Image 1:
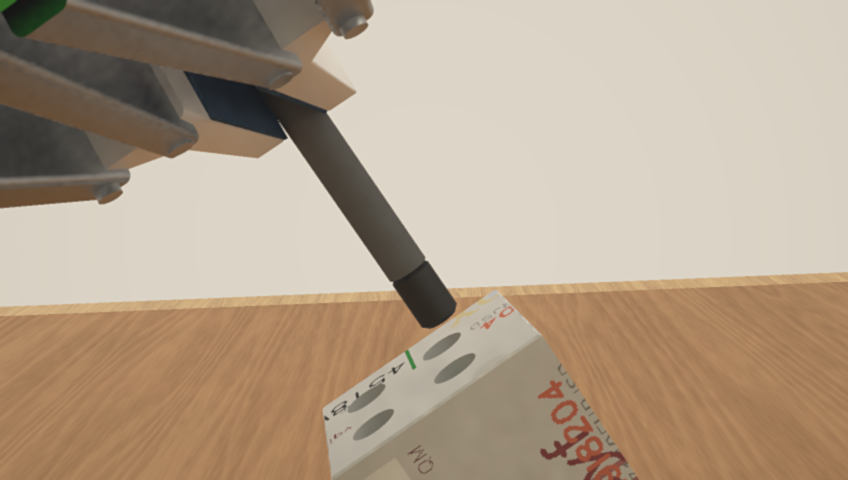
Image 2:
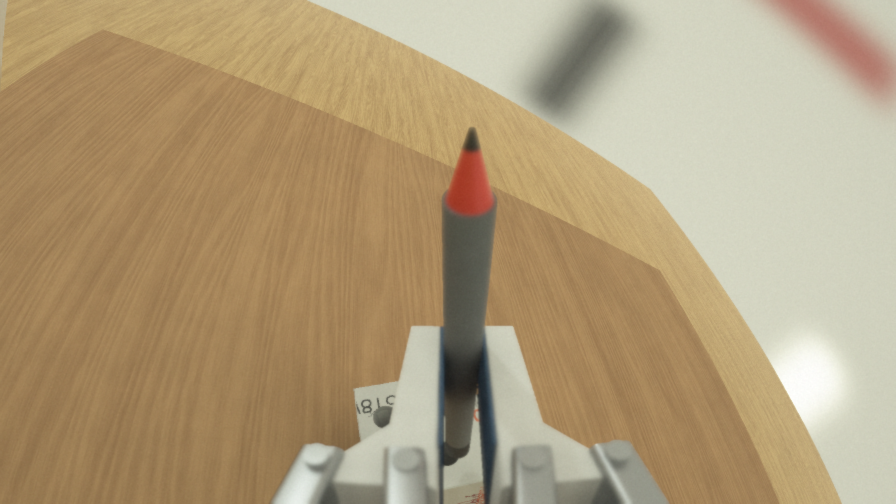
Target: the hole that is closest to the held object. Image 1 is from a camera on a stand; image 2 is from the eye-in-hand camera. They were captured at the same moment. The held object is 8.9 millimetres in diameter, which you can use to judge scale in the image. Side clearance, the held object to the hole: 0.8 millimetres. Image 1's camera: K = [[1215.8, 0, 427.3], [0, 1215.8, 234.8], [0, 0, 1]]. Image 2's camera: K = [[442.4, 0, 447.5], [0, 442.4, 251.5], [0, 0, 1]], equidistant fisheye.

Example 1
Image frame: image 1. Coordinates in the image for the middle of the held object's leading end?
(441, 318)
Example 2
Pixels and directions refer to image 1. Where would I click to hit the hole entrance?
(454, 368)
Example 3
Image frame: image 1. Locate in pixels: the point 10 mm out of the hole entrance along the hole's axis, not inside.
(428, 330)
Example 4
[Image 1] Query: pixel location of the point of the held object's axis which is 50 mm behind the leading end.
(303, 118)
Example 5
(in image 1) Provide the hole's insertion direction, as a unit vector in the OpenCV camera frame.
[0.55, 0.81, 0.18]
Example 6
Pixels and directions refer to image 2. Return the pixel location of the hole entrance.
(446, 453)
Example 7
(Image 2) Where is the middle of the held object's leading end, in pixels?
(457, 448)
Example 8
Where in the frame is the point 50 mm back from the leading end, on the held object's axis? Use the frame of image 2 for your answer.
(460, 387)
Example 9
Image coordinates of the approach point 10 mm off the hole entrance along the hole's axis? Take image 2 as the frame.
(446, 445)
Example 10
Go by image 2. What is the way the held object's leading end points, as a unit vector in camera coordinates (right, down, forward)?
[0.00, 0.71, 0.71]
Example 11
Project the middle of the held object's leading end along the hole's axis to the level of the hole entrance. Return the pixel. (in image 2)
(456, 457)
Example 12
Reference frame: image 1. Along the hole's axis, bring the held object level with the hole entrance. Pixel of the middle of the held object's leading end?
(470, 361)
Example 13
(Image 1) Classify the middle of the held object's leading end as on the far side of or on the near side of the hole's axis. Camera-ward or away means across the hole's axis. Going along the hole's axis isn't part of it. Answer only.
near side
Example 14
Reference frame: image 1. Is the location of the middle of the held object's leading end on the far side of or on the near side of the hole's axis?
near side
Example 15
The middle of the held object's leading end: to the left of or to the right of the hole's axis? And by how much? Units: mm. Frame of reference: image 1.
right, 4 mm
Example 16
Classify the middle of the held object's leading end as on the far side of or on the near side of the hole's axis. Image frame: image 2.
near side
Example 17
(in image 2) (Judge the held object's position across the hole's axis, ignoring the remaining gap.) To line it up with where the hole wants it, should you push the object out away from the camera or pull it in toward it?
Push out
